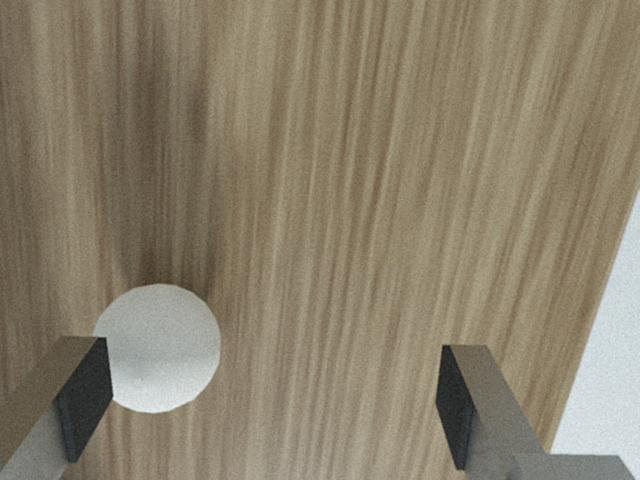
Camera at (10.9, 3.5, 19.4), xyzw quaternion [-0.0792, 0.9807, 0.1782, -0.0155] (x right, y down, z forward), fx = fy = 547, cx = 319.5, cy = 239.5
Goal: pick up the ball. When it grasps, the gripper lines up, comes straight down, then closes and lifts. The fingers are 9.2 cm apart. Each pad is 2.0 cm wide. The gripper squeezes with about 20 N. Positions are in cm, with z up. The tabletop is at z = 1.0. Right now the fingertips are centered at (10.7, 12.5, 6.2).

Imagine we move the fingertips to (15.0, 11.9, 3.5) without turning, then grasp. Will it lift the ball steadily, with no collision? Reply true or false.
false

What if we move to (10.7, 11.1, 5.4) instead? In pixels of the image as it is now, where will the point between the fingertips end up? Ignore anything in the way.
(283, 312)

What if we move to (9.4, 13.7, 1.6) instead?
(315, 330)
